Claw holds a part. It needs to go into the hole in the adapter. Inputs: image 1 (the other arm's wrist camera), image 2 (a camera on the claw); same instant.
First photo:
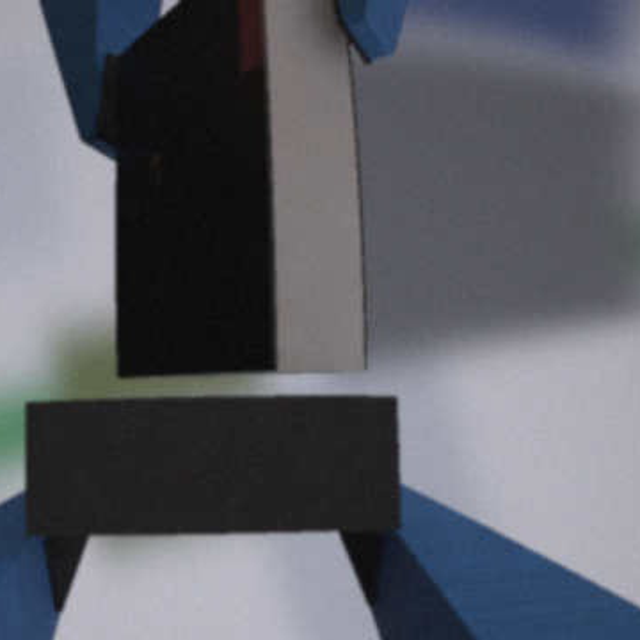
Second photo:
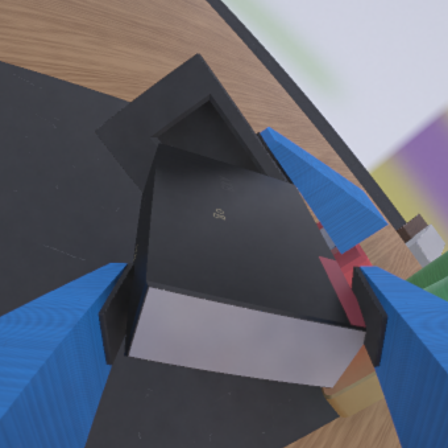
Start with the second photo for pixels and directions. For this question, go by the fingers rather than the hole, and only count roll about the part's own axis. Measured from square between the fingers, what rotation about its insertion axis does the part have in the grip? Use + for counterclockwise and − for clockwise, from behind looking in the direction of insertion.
-21°

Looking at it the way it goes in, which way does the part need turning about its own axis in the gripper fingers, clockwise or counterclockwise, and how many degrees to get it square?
21° counterclockwise
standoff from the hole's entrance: 11 mm
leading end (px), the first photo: (226, 374)
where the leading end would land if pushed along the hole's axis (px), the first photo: (227, 427)
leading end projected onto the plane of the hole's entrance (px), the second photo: (219, 181)
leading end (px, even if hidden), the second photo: (219, 189)

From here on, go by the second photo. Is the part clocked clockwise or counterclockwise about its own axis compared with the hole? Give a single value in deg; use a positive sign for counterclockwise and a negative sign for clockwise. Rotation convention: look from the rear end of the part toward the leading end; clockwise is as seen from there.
35

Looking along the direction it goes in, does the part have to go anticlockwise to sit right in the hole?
No
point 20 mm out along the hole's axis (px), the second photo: (224, 190)
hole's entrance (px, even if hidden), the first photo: (241, 427)

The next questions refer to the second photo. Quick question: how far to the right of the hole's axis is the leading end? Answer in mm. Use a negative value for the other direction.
-2

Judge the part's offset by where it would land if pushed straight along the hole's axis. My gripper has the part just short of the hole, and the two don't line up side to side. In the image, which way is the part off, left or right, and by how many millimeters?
Left, 2 mm
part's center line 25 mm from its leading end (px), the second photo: (225, 218)
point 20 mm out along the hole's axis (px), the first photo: (239, 336)

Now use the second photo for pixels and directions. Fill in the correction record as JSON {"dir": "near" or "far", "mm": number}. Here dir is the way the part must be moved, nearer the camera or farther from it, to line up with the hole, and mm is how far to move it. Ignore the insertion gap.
{"dir": "near", "mm": 2}

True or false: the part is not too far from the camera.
False

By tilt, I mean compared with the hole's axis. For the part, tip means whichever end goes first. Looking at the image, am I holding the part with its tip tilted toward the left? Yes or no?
Yes

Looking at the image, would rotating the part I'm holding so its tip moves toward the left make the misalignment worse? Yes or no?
Yes
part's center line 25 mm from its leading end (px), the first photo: (224, 260)
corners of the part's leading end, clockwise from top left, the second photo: (159, 143), (293, 185), (272, 229), (143, 194)

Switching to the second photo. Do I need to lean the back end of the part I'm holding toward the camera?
Yes.
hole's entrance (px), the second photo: (224, 177)

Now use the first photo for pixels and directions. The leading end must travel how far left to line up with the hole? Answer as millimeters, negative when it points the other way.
-3

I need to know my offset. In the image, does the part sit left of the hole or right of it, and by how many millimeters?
Left of it, 3 mm
